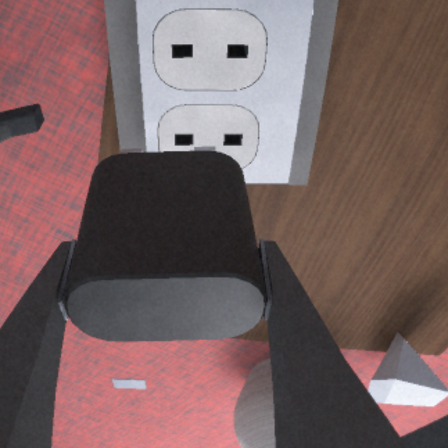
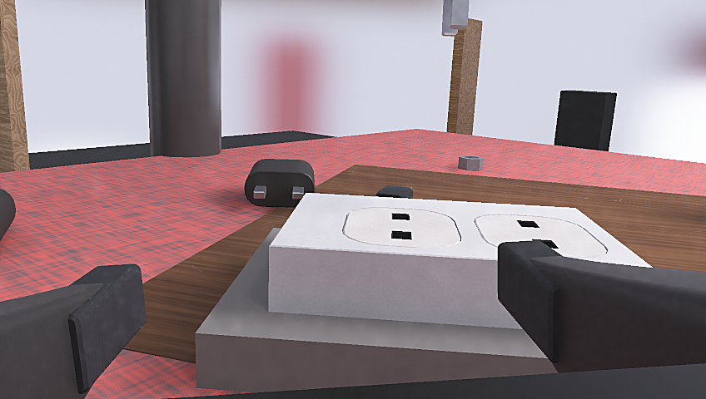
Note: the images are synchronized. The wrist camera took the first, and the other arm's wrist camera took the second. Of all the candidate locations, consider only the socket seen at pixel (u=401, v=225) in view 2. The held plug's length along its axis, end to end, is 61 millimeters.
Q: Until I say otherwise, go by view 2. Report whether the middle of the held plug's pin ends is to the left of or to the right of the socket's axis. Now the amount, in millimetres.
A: 11 mm right
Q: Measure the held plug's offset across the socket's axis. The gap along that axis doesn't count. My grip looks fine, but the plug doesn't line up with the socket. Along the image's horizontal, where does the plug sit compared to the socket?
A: To the right of it.
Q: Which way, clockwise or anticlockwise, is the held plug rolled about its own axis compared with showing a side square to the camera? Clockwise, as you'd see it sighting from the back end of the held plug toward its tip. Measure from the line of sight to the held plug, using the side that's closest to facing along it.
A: Anticlockwise
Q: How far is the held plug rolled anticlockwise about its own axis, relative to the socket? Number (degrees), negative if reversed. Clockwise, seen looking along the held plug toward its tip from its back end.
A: 0
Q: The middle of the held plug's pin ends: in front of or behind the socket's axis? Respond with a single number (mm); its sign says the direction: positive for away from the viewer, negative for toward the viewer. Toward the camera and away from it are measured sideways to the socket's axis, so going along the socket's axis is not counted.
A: -14
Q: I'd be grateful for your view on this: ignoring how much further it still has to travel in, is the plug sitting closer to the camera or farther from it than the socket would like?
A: closer
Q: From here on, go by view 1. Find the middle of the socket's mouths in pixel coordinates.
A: [210, 50]
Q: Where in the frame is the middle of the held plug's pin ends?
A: [168, 152]
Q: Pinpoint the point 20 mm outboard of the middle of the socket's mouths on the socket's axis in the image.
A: [211, 69]
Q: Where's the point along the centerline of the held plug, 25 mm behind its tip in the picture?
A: [167, 202]
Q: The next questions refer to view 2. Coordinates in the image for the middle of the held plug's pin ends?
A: [453, 32]
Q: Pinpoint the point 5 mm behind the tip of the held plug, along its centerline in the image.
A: [454, 13]
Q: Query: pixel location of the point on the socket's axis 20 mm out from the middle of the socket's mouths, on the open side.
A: [404, 163]
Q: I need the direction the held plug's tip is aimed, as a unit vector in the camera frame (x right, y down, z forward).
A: [-0.02, 0.98, 0.20]
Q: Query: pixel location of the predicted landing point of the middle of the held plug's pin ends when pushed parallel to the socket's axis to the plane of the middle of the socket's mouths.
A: [436, 240]
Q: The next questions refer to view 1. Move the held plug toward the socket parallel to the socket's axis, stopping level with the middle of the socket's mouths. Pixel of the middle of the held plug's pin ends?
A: [174, 74]
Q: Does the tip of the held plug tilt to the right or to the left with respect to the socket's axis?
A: Left
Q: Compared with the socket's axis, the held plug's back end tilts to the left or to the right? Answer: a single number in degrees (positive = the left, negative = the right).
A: -2
